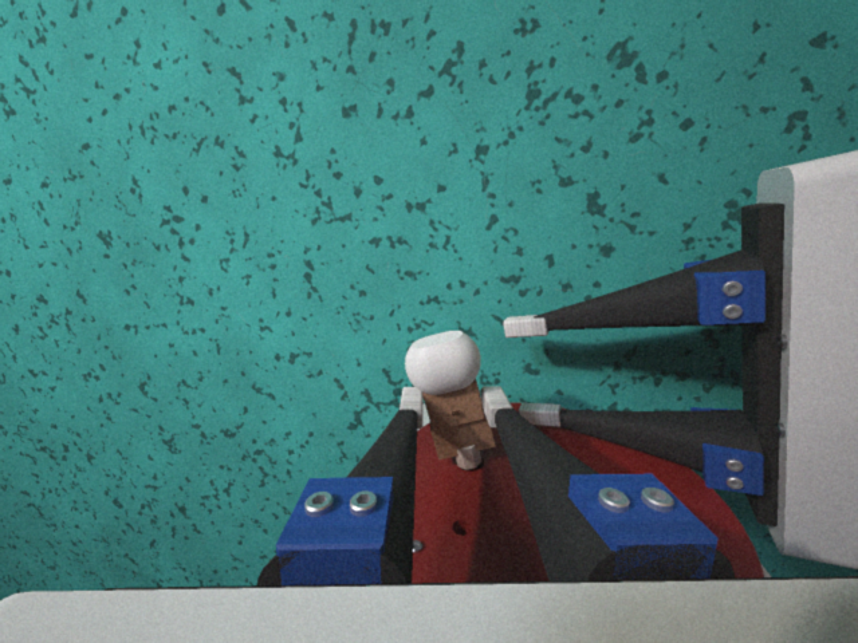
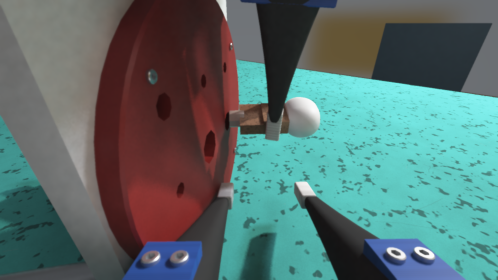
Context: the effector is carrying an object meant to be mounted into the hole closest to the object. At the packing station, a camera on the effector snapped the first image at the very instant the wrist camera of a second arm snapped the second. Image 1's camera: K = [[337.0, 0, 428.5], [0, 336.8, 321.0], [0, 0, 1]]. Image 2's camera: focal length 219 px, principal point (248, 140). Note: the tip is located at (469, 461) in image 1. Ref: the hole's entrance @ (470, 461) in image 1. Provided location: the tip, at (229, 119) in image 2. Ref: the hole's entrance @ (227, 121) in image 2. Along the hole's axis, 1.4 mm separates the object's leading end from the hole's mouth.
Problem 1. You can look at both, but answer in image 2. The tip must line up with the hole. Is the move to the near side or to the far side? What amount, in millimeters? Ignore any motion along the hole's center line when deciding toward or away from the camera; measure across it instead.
0.6 mm to the far side

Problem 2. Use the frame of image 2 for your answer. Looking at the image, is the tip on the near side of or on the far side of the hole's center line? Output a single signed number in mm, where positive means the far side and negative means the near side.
-0.6

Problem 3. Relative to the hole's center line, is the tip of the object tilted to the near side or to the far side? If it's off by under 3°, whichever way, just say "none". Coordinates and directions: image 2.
Near side

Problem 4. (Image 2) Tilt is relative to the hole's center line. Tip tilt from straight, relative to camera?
12° toward the camera.

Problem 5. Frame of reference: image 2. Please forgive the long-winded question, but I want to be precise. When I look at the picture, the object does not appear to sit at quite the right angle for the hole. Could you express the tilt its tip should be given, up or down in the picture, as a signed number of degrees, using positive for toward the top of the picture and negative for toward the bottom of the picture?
+6°

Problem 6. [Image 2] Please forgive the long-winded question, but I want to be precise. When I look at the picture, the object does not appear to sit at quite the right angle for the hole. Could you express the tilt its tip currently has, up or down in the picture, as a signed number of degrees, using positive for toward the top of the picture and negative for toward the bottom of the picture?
-6°
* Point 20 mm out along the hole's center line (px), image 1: (470, 422)
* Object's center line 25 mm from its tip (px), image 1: (456, 412)
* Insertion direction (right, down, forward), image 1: [0.02, 0.96, 0.27]
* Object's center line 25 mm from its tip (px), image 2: (265, 118)
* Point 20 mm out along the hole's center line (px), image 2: (256, 123)
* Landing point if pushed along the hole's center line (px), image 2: (227, 118)
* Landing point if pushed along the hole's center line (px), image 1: (469, 464)
